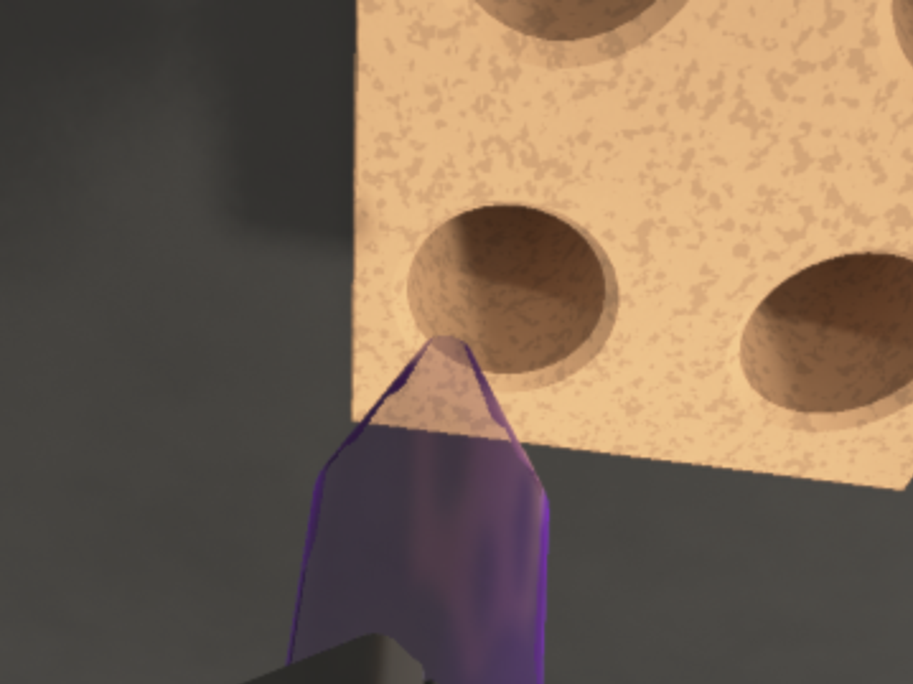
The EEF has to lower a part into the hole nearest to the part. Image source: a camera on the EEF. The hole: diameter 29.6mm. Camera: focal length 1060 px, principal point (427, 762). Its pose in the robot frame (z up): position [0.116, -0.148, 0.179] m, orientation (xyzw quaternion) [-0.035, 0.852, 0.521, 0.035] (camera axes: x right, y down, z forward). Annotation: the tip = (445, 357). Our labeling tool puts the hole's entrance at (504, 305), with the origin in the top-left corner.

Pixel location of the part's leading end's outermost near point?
(447, 335)
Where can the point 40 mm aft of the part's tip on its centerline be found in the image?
(419, 619)
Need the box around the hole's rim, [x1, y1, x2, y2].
[405, 214, 604, 382]
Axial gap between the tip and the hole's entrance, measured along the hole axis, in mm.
25 mm
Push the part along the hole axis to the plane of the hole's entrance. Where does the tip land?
(461, 230)
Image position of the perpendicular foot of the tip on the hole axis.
(493, 429)
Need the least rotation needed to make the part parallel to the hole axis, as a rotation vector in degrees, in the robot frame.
[1, 1, 0]
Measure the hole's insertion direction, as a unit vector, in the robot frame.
[0.00, 0.00, -1.00]
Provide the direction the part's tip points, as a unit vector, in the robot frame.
[0.02, -0.02, -1.00]
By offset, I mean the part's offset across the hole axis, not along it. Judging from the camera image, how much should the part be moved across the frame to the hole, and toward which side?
7 mm toward the right
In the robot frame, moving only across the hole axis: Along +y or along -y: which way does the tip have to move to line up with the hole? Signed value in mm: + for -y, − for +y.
-12
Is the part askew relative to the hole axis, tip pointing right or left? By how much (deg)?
left, 1°
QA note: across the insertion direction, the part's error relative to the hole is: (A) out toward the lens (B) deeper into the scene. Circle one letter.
A
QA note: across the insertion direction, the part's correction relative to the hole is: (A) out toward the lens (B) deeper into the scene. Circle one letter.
B
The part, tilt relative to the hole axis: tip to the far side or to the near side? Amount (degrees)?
near side, 1°
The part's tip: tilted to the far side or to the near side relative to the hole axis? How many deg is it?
near side, 1°
